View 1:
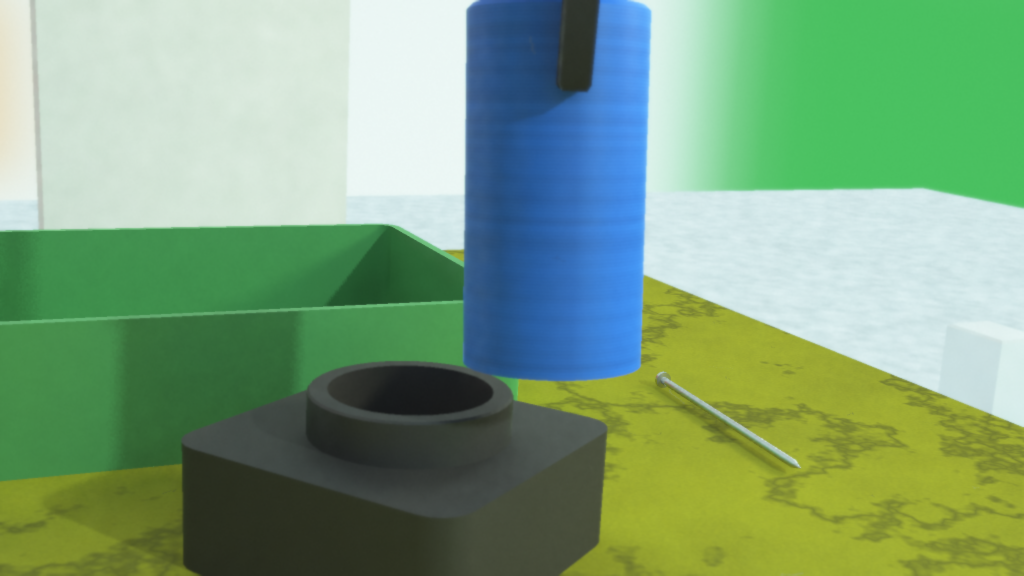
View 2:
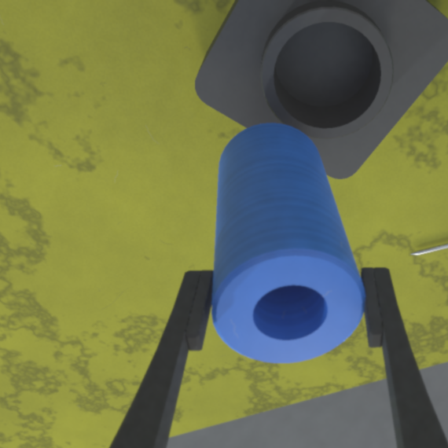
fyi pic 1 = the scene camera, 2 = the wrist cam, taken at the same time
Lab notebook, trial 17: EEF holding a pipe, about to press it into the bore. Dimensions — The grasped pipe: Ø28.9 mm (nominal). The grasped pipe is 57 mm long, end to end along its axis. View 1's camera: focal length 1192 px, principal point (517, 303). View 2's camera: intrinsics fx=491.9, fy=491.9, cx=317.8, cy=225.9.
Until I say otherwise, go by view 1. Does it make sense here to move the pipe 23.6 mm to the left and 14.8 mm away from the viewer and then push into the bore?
No. Tilt the pipe's back end 2 degrees to the right and 5 degrees toward the viewer, pivoting on its tip. Then make that move, and slide it straight in.

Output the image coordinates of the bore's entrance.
(410, 388)

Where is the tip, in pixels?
(551, 362)

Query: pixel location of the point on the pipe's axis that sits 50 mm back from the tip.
(557, 49)

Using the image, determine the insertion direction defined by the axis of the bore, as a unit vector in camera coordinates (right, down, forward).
[-0.05, 0.97, 0.23]

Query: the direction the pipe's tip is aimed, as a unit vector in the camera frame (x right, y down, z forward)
[-0.02, 0.99, 0.15]

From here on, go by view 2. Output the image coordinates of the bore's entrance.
(327, 78)

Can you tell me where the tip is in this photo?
(271, 171)

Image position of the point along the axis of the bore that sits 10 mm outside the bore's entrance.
(330, 91)

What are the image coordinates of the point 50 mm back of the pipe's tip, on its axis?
(287, 289)

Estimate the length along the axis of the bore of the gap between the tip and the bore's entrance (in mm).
10.3 mm

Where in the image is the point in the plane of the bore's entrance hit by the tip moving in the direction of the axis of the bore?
(271, 154)

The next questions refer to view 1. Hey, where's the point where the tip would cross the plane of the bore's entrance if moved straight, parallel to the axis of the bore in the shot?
(547, 422)

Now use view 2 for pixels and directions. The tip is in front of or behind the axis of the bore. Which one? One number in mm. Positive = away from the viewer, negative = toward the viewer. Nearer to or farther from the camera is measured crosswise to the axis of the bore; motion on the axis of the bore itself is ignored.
+21.9

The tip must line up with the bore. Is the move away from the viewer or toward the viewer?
Toward
